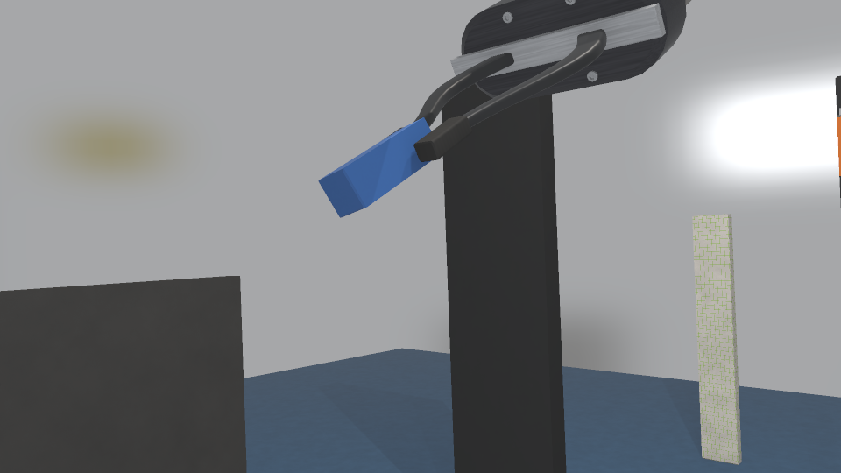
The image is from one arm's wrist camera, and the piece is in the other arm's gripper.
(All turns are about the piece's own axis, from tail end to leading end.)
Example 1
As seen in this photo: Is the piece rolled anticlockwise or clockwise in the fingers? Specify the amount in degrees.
anticlockwise, 12°
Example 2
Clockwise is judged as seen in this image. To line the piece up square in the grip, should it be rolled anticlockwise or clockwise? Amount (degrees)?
clockwise, 12°
